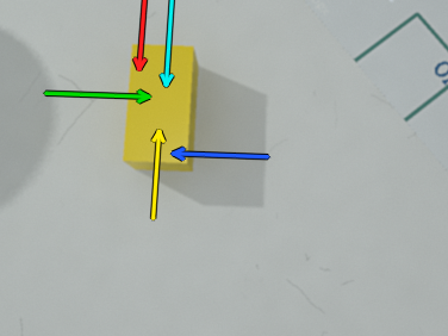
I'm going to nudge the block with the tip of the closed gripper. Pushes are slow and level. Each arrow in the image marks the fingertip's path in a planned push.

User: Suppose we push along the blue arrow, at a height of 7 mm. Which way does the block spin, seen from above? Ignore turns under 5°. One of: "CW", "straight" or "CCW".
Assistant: CW
